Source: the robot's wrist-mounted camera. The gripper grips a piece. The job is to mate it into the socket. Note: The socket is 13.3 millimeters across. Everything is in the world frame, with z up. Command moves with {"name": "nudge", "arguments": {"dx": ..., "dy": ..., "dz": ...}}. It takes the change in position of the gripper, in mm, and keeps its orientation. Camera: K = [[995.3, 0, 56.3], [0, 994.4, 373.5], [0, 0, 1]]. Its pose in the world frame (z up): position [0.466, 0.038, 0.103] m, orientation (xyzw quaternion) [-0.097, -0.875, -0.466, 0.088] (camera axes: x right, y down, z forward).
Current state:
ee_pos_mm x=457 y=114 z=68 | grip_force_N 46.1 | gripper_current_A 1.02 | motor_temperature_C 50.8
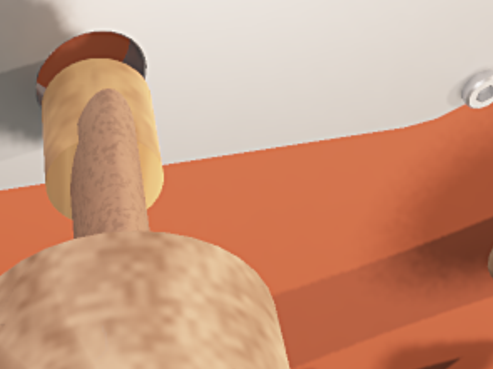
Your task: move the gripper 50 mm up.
{"name": "nudge", "arguments": {"dx": 0, "dy": 0, "dz": 50}}
